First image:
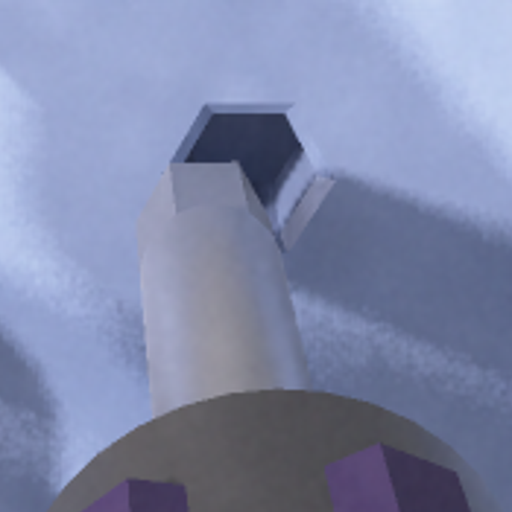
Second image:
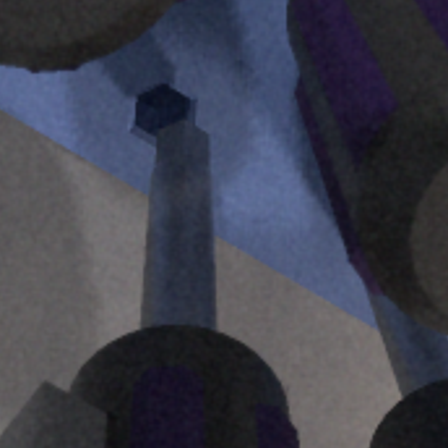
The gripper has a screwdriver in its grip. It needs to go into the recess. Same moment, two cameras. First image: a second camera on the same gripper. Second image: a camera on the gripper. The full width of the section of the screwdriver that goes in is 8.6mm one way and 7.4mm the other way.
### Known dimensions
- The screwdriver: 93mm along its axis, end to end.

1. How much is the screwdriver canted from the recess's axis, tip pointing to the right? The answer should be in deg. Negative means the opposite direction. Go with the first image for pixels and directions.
-3

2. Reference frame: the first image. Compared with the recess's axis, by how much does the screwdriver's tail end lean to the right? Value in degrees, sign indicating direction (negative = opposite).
3

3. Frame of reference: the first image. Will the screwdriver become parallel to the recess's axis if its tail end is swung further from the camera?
Yes

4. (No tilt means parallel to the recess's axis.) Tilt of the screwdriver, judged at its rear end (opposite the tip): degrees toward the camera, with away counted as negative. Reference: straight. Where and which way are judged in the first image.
3°

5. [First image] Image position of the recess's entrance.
(247, 180)

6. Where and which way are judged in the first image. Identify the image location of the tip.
(202, 218)

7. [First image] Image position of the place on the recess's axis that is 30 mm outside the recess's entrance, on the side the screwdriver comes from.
(263, 387)

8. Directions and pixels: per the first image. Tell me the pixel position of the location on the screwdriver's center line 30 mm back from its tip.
(234, 414)

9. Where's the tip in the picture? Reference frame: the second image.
(182, 143)

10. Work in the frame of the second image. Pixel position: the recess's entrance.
(162, 115)

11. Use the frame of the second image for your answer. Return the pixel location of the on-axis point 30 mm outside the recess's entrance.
(171, 231)

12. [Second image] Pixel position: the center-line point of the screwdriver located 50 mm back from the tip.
(177, 401)

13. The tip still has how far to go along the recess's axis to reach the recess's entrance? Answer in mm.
5.9 mm

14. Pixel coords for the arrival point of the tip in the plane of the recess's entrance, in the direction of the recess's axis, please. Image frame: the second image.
(180, 123)

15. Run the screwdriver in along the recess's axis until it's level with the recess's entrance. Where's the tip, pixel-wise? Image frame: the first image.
(201, 183)

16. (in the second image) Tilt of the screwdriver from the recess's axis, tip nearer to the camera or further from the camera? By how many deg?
Nearer, 1°
